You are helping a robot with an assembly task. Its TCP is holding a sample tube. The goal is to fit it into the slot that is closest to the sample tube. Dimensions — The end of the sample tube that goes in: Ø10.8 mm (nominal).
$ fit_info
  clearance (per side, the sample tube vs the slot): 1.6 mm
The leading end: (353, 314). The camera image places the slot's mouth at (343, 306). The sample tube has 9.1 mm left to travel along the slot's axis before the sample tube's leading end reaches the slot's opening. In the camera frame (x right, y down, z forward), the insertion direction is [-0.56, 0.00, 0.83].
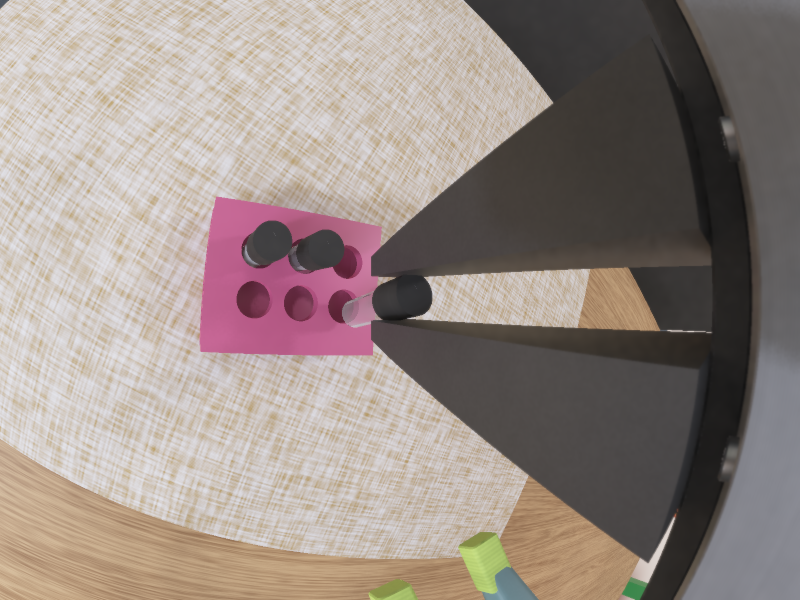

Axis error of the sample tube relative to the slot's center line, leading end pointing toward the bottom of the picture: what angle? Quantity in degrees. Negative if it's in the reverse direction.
10.3
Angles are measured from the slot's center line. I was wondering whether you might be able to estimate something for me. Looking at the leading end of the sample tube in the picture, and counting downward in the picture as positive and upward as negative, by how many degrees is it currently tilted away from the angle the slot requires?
+10.3°
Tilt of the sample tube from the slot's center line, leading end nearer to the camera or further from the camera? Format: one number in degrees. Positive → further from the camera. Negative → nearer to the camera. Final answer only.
1.1
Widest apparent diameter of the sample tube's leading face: 25 px
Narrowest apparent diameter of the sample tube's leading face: 22 px
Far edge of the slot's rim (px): (359, 307)
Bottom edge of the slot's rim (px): (342, 323)
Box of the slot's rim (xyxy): [328, 289, 359, 323]
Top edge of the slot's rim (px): (345, 289)
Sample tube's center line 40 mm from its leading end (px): (413, 294)
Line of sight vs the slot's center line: 24.7°
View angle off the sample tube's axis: 26.9°
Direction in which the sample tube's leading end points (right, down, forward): [-0.55, 0.17, 0.82]
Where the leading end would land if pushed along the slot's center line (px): (343, 313)
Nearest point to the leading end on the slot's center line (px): (353, 307)
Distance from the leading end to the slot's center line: 2.7 mm
